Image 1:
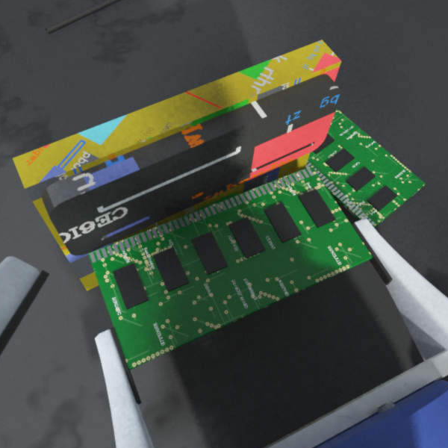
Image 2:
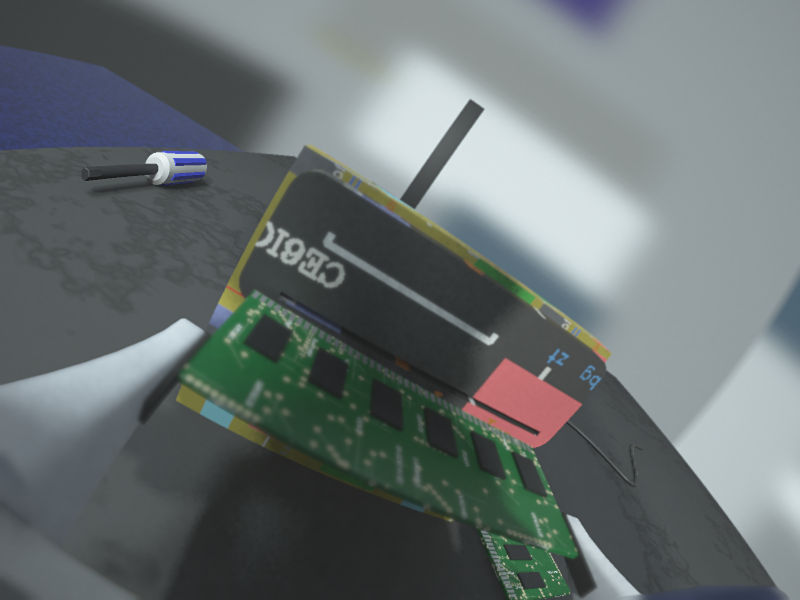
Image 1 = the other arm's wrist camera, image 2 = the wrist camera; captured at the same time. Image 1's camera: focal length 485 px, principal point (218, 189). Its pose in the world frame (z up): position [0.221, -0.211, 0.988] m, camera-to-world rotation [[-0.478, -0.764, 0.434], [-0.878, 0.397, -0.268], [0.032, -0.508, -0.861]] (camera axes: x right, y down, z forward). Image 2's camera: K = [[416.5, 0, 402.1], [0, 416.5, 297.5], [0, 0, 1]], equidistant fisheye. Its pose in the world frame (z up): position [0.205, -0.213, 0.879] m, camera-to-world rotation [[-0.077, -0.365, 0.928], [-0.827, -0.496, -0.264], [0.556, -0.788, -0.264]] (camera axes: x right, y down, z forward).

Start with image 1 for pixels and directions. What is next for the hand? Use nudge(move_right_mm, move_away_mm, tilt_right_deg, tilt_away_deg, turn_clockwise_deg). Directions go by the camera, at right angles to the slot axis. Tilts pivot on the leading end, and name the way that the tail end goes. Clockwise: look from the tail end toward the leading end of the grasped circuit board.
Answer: nudge(6.2, 0.0, 3, 1, 0)
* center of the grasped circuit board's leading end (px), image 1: (206, 207)
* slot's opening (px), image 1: (214, 187)
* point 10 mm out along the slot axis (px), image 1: (228, 209)
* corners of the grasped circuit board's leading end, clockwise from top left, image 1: (93, 250), (306, 167), (306, 169), (94, 252)
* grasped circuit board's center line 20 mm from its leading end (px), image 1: (230, 255)
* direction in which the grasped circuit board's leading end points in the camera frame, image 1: [-0.42, -0.79, 0.45]
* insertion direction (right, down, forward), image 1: [-0.48, -0.76, 0.43]
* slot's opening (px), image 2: (426, 376)
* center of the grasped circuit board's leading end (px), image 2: (406, 381)
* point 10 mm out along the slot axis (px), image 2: (431, 398)
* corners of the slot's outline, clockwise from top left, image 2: (287, 295), (537, 430), (533, 434), (283, 301)
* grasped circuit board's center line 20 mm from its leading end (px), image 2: (409, 429)
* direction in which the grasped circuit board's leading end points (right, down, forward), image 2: [-0.03, -0.33, 0.94]
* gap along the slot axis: 5.1 mm
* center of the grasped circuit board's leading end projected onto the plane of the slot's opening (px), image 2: (404, 371)
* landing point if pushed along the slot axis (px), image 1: (199, 196)
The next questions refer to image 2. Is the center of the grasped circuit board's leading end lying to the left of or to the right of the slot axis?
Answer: left
